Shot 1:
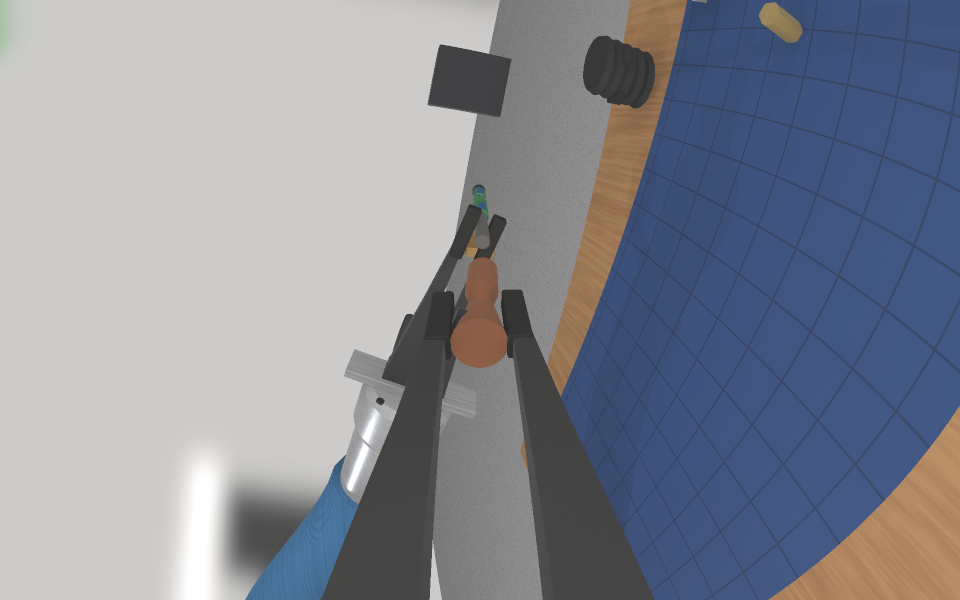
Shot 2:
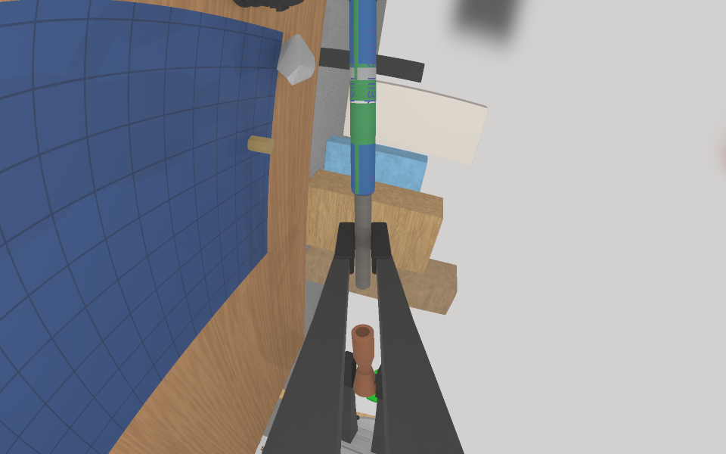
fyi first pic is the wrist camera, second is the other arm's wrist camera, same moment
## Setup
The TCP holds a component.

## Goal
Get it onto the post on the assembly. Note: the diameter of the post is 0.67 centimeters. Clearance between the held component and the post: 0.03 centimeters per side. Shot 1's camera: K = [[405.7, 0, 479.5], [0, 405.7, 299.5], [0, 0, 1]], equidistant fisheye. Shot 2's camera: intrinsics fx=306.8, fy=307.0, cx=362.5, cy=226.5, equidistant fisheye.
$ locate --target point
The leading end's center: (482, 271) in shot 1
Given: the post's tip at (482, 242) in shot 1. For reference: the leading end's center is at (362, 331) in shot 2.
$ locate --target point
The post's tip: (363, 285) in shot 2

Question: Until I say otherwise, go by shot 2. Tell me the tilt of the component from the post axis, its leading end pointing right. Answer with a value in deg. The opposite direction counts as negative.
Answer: -2
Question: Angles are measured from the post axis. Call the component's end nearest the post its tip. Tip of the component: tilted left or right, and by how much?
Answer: Left by 2°
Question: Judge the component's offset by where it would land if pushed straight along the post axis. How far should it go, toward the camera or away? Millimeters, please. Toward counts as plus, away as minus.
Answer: -2 mm
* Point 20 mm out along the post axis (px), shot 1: (483, 258)
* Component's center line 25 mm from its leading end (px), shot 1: (481, 299)
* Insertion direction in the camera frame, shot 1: [-0.02, -0.45, 0.90]
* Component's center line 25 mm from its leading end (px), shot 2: (364, 361)
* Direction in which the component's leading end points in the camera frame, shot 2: [-0.04, -0.89, -0.46]
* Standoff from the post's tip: 29 mm
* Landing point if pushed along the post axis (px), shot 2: (362, 288)
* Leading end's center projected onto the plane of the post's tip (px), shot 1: (481, 247)
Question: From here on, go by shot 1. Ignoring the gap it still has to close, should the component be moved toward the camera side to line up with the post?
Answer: Yes
